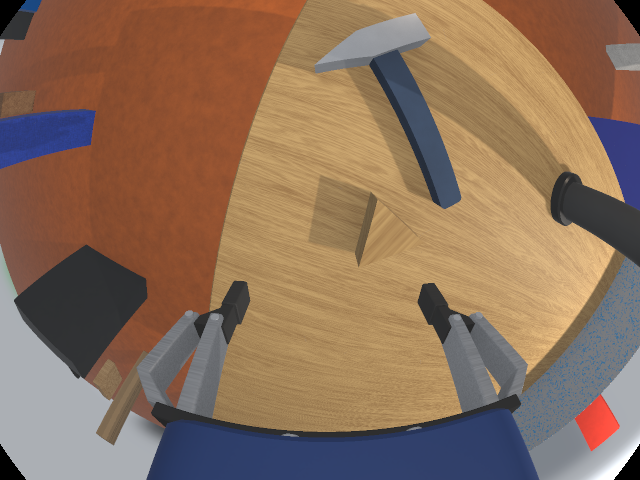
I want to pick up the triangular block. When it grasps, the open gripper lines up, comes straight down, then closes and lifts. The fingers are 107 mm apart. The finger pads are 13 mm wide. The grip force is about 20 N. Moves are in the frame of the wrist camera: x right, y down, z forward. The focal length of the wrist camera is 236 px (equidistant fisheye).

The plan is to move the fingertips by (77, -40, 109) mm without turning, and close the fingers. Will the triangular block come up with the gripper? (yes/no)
yes

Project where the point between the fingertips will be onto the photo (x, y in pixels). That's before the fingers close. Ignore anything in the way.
(399, 233)

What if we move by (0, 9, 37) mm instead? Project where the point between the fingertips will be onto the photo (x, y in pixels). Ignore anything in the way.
(332, 294)

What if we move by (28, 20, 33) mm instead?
(370, 309)
